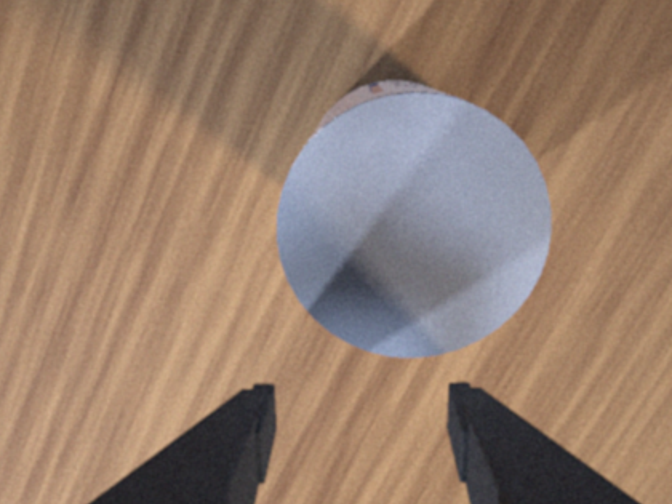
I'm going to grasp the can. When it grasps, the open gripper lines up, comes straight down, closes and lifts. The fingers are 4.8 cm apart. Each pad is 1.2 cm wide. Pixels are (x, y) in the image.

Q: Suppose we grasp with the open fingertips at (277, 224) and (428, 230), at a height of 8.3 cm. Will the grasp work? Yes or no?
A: No
